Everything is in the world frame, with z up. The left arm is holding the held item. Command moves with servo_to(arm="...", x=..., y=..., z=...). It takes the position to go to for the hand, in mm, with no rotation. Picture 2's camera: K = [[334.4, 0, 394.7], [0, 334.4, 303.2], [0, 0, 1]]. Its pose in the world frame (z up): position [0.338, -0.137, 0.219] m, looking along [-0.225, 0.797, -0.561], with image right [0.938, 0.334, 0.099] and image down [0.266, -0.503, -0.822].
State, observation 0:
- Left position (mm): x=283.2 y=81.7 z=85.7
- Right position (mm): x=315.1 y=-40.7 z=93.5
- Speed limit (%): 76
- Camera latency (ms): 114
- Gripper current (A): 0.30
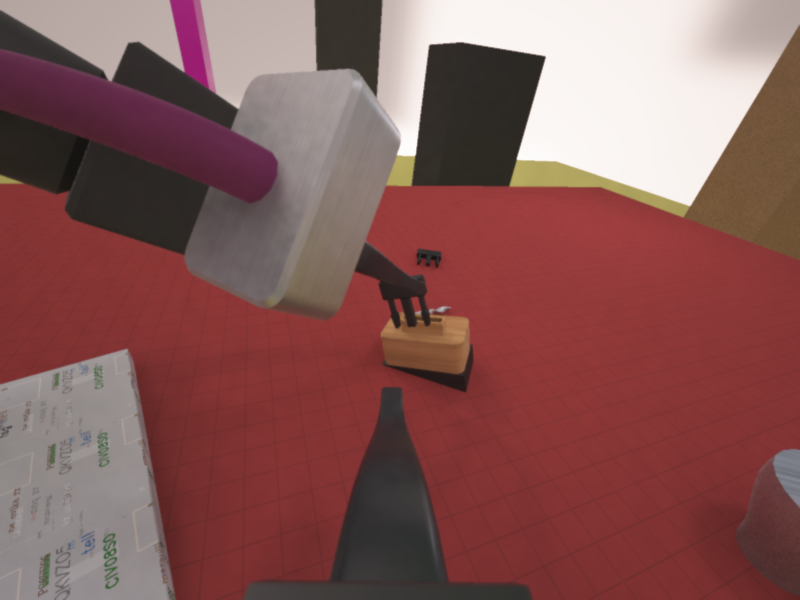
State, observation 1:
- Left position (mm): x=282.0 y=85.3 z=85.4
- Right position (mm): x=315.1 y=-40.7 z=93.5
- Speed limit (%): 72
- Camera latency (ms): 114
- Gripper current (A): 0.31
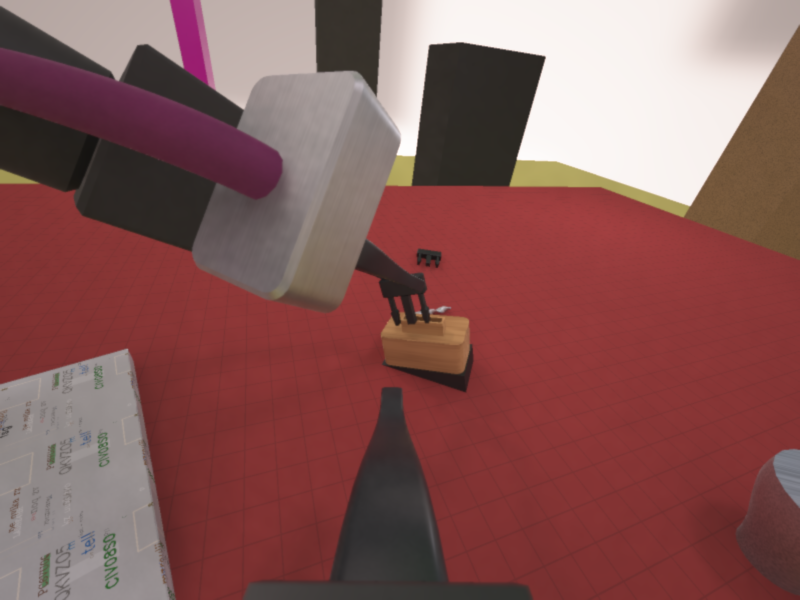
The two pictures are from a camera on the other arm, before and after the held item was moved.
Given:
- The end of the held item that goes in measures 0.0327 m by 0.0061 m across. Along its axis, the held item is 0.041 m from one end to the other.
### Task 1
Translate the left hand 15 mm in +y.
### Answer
servo_to(arm="left", x=282.0, y=100.3, z=85.4)
